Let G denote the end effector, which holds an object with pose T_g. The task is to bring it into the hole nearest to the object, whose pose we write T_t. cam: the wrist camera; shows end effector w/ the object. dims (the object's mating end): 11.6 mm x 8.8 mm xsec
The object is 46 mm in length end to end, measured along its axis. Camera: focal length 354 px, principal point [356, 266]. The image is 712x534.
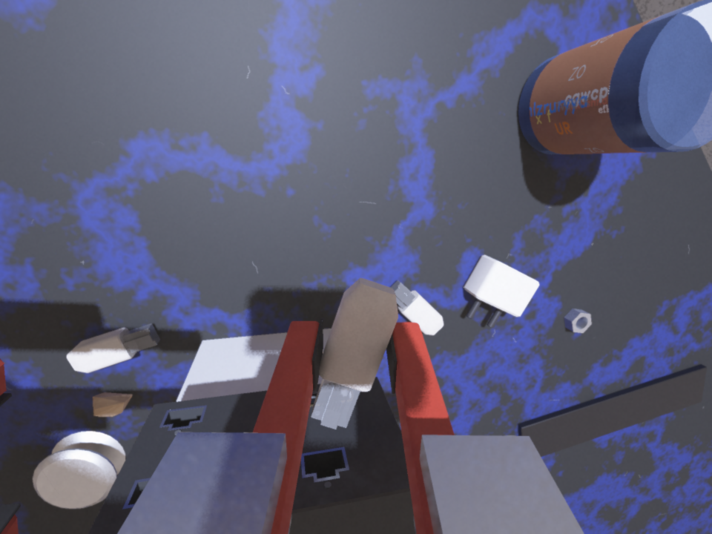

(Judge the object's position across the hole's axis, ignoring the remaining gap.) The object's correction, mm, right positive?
-2.0 mm

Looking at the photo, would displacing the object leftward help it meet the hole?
Yes

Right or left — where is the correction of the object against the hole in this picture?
Left

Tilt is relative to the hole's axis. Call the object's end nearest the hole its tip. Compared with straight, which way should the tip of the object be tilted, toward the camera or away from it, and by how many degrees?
Away from the camera, 4°

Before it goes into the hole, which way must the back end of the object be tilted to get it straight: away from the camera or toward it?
The back end must be tilted 4° toward the camera.

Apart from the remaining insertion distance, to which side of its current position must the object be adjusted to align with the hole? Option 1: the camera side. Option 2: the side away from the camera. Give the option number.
1

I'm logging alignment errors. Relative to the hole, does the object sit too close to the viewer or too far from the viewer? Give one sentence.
It sits too far from the viewer.

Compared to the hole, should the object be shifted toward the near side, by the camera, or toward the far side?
Toward the near side, 6.7 mm.

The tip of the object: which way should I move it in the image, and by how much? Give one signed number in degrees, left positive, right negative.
-20°

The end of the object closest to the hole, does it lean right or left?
It leans left.

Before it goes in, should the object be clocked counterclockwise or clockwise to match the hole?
counterclockwise
